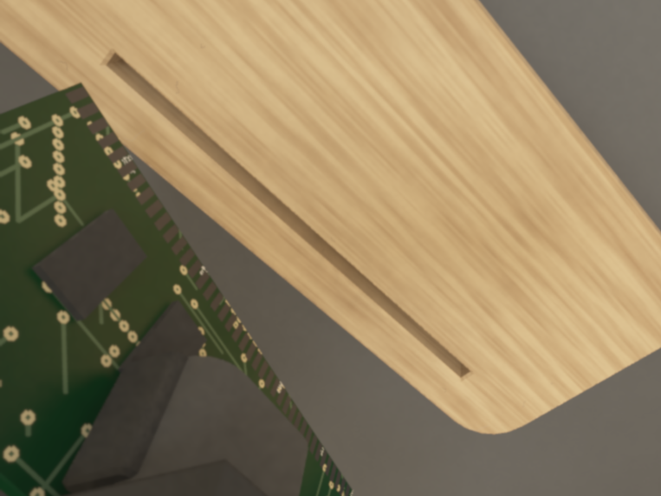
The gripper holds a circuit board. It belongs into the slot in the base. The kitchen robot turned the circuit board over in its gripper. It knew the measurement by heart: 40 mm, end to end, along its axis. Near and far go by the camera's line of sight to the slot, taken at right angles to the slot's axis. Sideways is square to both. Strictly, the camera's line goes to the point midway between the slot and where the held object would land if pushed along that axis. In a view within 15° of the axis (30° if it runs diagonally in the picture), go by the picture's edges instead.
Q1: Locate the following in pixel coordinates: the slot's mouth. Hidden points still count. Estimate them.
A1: (313, 241)
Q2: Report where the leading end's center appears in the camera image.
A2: (243, 331)
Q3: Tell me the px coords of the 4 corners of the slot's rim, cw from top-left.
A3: (117, 56), (468, 370), (458, 377), (107, 69)
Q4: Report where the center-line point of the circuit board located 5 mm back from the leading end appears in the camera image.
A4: (231, 351)
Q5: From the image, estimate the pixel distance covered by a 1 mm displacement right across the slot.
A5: 5.8
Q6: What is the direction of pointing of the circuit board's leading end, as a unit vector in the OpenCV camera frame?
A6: [0.05, -0.52, 0.85]
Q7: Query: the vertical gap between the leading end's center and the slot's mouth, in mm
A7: 17 mm
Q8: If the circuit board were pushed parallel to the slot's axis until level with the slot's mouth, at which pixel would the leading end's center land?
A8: (275, 275)
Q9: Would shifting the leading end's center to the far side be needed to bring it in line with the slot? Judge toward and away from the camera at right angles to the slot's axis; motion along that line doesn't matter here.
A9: No
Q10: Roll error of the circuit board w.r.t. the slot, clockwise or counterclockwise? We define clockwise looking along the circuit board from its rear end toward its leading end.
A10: Clockwise
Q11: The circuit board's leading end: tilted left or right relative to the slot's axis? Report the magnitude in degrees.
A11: 0°
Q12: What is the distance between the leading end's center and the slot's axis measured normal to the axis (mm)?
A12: 11 mm
